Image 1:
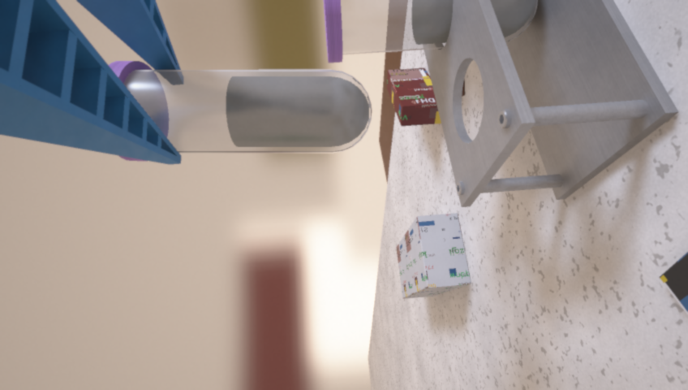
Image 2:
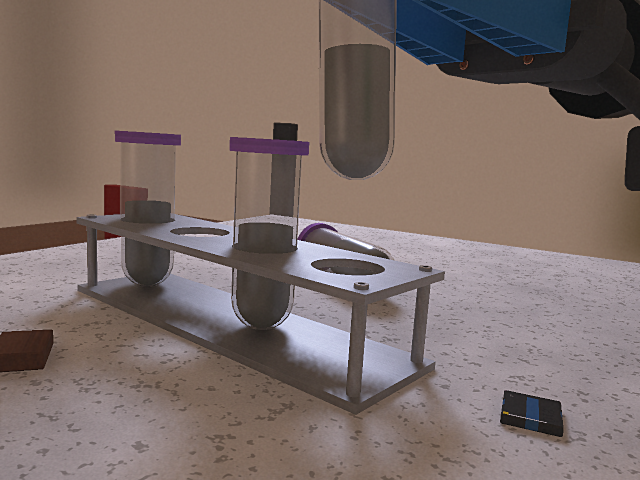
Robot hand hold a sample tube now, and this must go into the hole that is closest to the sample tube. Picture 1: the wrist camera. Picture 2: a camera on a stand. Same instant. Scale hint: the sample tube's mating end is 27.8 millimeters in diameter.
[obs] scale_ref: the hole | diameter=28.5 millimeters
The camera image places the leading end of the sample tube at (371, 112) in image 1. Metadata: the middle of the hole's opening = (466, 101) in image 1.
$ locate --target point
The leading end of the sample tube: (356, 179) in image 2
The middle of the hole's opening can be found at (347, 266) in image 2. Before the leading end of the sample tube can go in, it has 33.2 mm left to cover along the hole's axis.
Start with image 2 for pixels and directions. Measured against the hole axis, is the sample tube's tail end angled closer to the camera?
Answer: no
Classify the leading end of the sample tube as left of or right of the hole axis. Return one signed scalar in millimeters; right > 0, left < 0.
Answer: 1
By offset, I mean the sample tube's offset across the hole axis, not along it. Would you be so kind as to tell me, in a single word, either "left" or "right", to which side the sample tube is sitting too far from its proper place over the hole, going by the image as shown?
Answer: right
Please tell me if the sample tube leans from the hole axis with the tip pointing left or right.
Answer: right
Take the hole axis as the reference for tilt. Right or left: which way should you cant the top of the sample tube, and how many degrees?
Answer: Right, 4.0 degrees
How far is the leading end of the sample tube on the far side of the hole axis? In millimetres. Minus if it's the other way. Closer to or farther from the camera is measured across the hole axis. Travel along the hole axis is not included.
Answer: -1
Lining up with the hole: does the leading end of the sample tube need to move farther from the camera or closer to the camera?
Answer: farther
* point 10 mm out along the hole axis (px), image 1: (437, 103)
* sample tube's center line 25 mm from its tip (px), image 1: (298, 112)
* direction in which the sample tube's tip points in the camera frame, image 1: [1.00, 0.00, -0.01]
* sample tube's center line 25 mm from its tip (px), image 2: (357, 111)
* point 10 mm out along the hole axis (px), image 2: (349, 240)
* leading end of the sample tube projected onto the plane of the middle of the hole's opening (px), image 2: (350, 267)
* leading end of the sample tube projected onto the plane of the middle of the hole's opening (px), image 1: (467, 105)
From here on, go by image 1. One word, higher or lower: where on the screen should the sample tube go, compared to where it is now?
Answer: higher
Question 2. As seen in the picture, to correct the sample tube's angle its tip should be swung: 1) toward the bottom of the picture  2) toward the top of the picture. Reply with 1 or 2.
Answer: 2
